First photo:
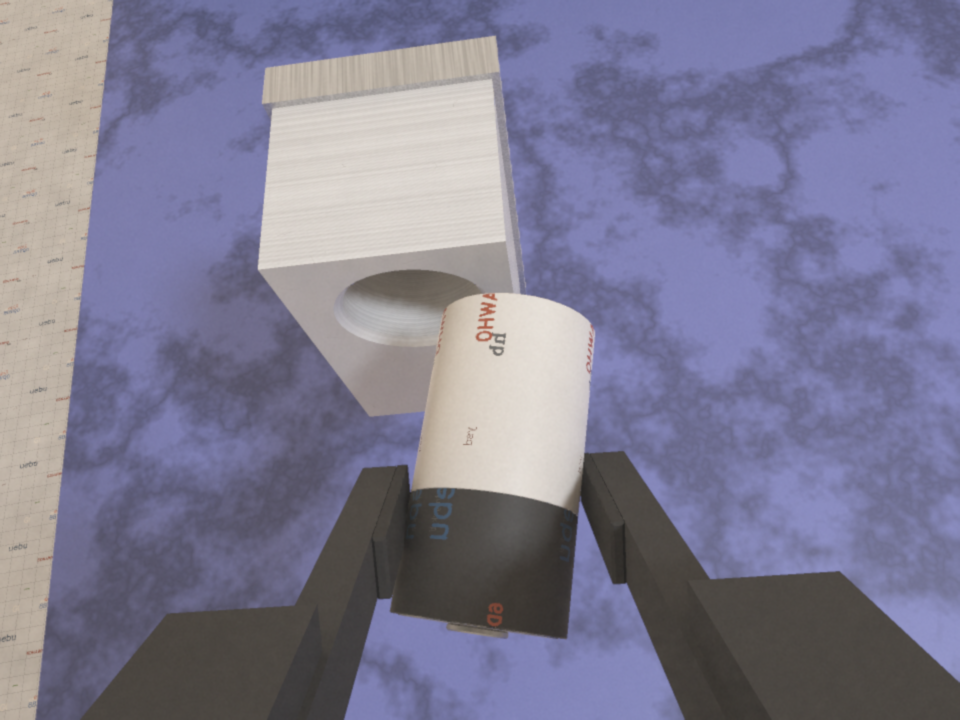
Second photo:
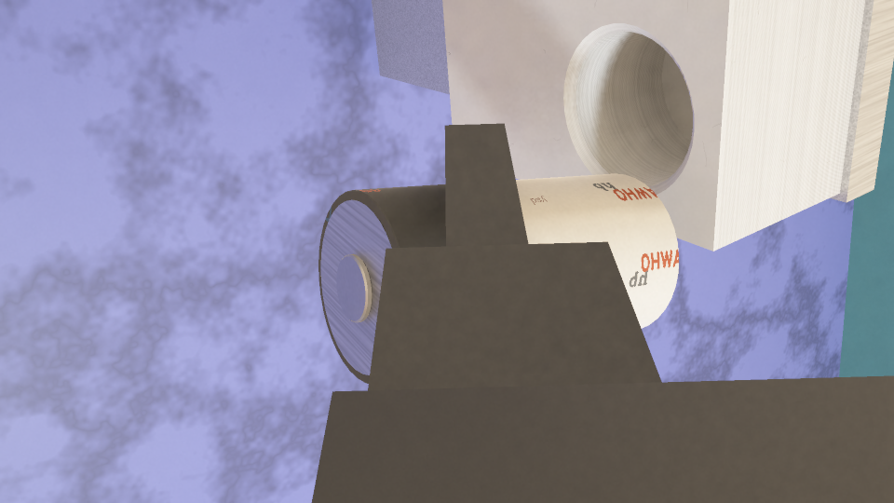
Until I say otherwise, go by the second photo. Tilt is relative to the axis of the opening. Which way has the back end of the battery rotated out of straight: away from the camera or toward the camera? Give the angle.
Toward the camera, 3°

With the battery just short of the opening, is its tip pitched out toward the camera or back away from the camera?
Back away from the camera

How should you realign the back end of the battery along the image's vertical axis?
Tilt it down

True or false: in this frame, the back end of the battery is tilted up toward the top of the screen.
True

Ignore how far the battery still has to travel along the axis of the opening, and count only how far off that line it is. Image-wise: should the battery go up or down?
Up

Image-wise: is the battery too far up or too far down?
Too far down

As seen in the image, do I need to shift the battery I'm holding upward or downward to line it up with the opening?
upward
